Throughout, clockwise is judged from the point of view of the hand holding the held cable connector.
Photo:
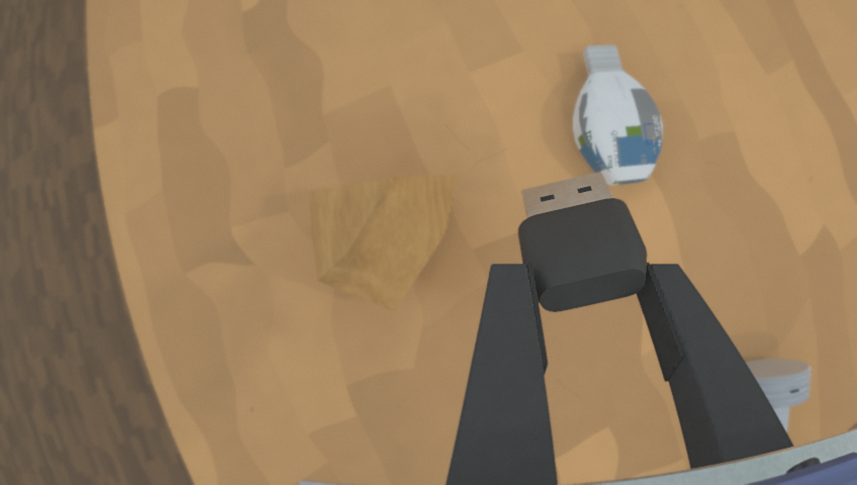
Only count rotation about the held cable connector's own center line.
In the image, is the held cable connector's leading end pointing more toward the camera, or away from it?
away
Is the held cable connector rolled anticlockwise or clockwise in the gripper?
anticlockwise
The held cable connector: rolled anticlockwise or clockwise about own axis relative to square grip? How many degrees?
17 degrees anticlockwise
